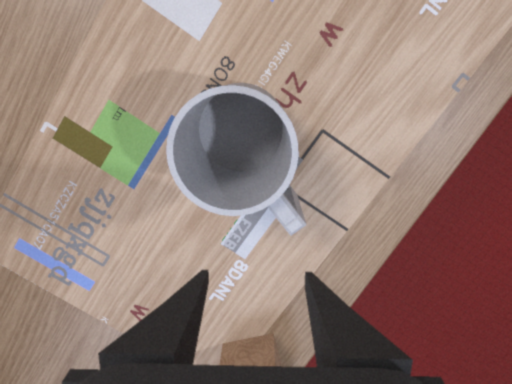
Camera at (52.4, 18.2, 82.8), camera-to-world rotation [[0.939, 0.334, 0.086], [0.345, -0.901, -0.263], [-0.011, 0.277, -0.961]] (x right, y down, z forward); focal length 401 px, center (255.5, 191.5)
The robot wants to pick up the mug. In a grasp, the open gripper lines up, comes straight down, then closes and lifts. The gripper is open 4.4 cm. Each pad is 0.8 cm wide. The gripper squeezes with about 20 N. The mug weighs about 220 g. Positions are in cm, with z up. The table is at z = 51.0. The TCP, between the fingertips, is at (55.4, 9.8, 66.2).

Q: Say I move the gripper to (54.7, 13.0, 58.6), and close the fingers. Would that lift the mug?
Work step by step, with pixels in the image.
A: Open fingertips: (230, 171) and (301, 172)
Their height above the table: 7.6 cm
Way in: clear.
The fingers overlap it by 2.6 cm from their tips.
Width at the pads: 1.2 cm
Once gripped, the pads press on it about 5° from head-on.
Weight: about 220 g
Center of mass: (243, 145), 2.8 cm horizontally from the middle of where it's gripped
The pads can hold that.
Answer: Yes

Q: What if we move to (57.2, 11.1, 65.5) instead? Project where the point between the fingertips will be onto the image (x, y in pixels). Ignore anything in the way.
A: (302, 260)

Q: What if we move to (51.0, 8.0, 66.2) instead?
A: (154, 280)

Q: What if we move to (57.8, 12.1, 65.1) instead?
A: (321, 241)

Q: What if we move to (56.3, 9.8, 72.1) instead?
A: (282, 376)

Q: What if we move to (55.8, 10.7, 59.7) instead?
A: (268, 216)

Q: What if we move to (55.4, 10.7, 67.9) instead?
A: (263, 279)
